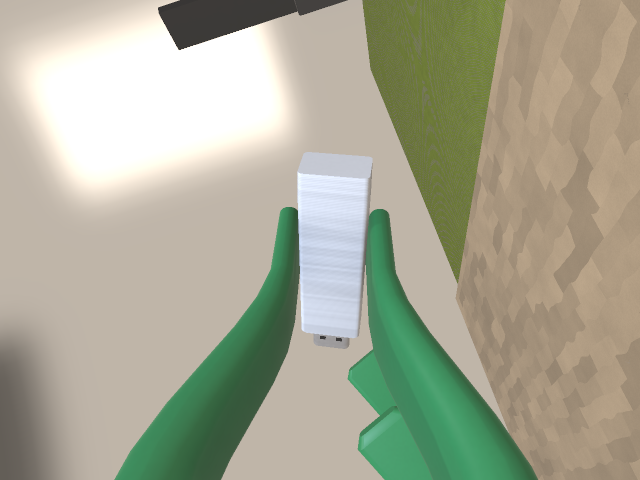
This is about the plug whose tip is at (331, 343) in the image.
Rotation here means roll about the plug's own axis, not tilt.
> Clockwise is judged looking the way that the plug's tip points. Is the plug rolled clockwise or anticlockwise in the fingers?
clockwise
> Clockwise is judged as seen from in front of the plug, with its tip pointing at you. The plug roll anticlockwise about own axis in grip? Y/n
yes
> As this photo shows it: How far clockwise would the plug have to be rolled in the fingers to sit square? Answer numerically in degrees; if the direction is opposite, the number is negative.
-6.5
